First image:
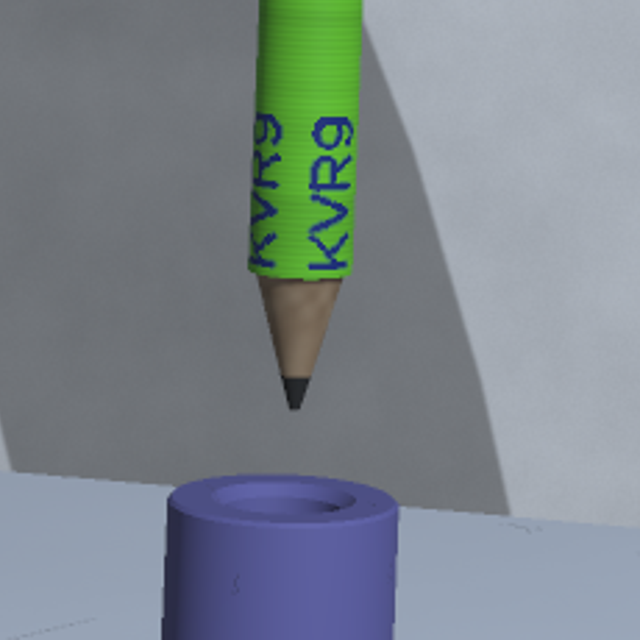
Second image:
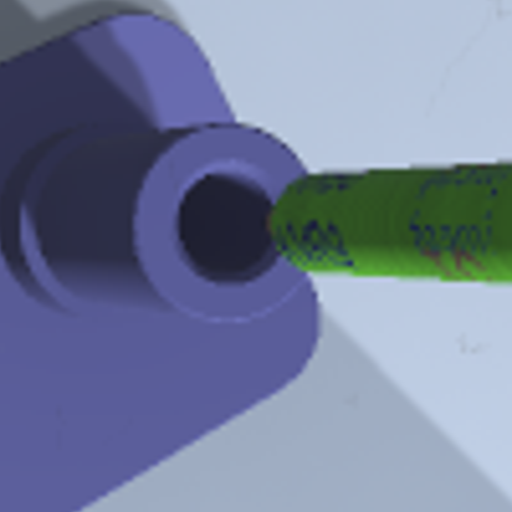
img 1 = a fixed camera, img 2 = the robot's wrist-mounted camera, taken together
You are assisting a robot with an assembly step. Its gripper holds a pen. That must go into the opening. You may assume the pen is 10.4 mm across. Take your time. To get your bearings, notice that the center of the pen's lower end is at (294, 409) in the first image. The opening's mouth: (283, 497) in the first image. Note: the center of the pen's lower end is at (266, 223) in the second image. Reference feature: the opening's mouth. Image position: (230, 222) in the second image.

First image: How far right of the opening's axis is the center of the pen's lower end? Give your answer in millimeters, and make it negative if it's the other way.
0.7
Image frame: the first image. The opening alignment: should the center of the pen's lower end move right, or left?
left
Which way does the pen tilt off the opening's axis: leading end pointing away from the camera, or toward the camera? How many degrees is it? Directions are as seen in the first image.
0°
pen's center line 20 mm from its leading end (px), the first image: (302, 206)
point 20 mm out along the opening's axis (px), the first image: (292, 294)
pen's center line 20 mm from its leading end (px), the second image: (345, 223)
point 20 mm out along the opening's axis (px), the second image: (303, 222)
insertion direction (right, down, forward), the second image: [-0.55, 0.00, 0.84]
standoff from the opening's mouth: 8.7 mm
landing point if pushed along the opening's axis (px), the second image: (236, 223)
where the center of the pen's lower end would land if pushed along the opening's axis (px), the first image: (290, 498)
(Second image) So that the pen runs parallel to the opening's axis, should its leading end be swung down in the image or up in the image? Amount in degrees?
0°
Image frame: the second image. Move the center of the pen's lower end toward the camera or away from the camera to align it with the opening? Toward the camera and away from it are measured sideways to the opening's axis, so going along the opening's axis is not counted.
toward
